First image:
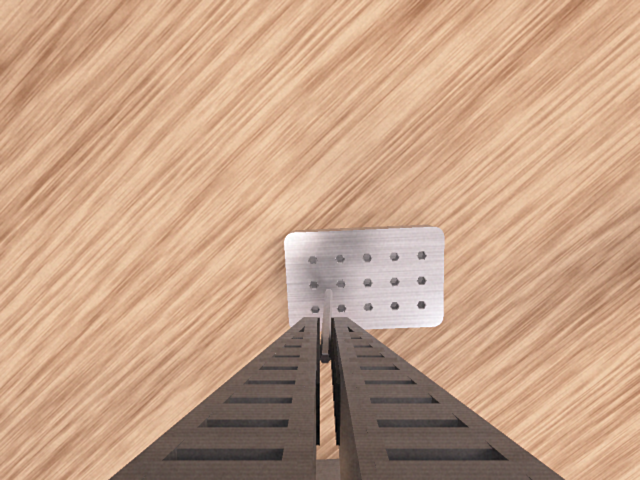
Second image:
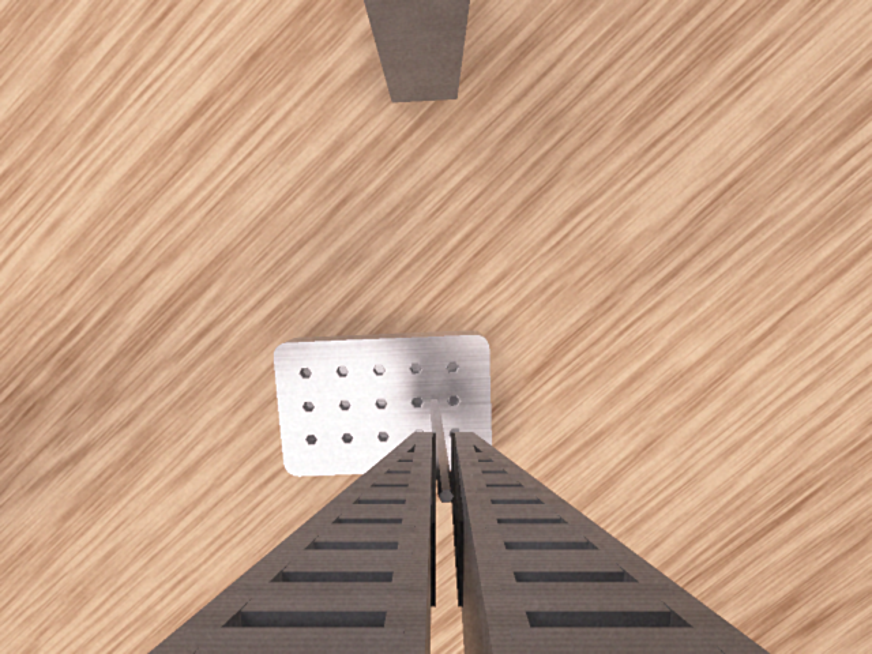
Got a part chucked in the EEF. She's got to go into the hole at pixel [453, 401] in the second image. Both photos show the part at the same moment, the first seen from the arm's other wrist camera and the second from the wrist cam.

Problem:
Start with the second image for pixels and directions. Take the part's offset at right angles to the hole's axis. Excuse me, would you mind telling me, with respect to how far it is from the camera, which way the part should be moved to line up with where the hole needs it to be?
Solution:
Farther from the camera
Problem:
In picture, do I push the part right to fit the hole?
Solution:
Yes
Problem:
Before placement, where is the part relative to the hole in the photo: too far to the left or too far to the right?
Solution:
It's too far to the left.
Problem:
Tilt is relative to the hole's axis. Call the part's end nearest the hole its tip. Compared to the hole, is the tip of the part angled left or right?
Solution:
Left.
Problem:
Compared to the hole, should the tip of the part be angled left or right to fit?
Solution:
Right.
